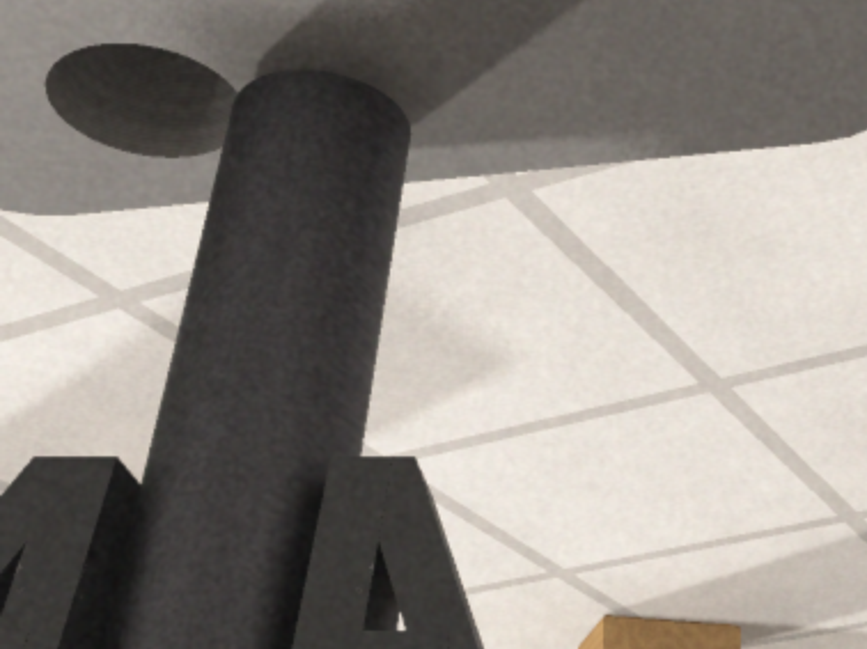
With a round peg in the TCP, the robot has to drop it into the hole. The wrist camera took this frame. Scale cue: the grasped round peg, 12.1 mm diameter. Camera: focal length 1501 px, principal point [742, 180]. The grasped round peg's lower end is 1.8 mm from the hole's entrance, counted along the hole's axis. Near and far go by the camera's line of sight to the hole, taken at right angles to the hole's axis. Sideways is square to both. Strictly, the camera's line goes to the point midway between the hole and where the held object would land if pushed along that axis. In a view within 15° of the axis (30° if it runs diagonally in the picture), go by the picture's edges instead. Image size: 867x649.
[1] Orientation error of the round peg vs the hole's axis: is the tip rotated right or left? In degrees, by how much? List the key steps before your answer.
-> Tip at [322, 124]
30 mm back along its center line: [240, 539]
If it were straight, that would be at [260, 539]
The difference has a component of 19.2 px left
At about 17.92 px/mm, that's 19.2 / 17.92 = 1.1 mm
Its tail end leans asin(1.1 / 30) = 2° that way, so its tip points right
Final answer: Right, 2°
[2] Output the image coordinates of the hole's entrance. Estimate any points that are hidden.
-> [147, 103]
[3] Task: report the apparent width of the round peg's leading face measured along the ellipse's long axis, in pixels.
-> 180 px
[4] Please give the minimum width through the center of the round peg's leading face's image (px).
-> 100 px
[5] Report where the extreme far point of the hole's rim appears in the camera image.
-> [141, 155]
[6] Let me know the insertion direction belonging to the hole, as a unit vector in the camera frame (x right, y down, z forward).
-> [-0.04, -0.83, 0.56]
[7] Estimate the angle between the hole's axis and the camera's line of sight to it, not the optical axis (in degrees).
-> 55°
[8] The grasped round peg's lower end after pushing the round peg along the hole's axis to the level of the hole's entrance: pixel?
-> [325, 103]
